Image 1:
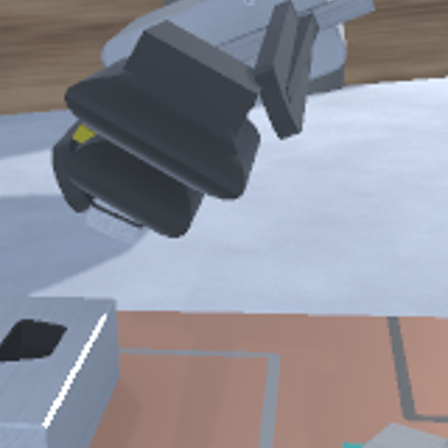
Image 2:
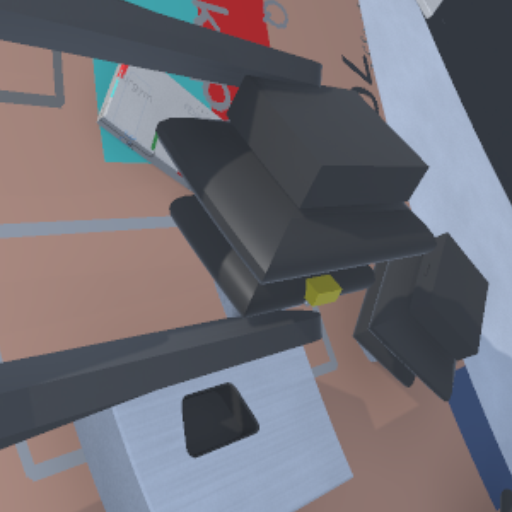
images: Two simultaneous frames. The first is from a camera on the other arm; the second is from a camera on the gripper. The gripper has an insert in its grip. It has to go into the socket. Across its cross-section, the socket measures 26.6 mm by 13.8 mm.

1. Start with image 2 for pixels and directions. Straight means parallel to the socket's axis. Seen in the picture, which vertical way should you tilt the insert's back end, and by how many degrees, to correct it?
Down, 31°
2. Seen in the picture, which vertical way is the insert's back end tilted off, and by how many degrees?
Up, 31°
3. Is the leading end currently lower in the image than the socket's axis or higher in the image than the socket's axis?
Higher
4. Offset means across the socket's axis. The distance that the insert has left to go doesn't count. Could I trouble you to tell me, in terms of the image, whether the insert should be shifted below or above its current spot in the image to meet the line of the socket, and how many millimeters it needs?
Below, 23.3 mm
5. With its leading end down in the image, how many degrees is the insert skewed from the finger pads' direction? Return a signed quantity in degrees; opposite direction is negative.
51
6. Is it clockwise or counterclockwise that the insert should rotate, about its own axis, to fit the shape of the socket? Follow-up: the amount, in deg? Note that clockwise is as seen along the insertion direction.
0°
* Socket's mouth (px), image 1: (31, 340)
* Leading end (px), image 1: (115, 223)
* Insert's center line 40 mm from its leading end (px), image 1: (193, 83)
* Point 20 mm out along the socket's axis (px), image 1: (26, 265)
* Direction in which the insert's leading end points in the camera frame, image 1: [-0.47, 0.86, 0.22]
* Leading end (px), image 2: (253, 294)
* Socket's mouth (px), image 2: (217, 417)
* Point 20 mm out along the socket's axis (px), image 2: (261, 400)
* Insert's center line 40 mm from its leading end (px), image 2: (323, 153)
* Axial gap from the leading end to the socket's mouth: 3.10 cm
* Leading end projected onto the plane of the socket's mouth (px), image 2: (184, 329)
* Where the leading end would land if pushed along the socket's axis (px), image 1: (121, 341)
